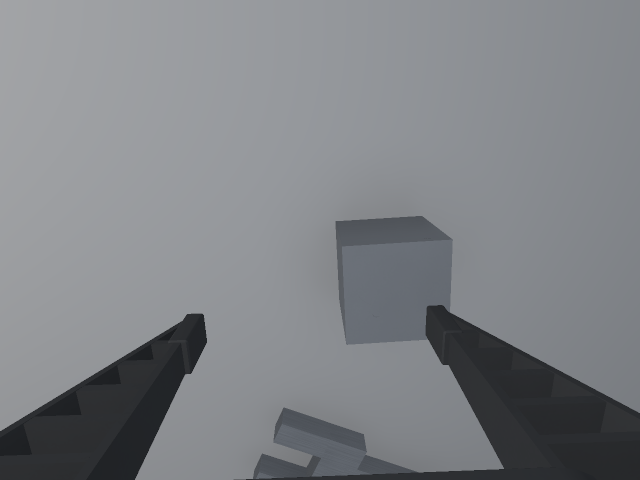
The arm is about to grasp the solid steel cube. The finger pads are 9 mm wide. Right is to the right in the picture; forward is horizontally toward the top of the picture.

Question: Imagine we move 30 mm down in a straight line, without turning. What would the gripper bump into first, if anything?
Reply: The solid steel cube
